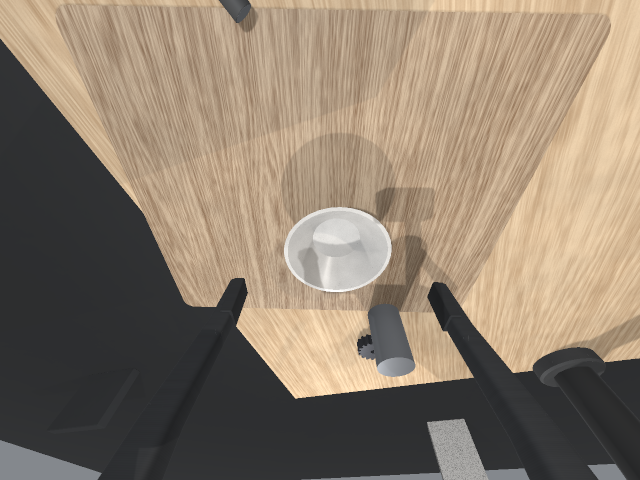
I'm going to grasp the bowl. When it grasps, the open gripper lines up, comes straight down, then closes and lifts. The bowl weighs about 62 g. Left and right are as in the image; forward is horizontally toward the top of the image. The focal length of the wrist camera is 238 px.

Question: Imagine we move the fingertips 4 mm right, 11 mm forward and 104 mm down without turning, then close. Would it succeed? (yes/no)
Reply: no

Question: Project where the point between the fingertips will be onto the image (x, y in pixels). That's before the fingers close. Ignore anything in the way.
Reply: (337, 196)

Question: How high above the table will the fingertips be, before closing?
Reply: 13 mm

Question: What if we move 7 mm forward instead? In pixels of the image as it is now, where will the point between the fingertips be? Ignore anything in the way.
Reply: (338, 278)

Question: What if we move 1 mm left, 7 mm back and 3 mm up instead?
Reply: (335, 298)
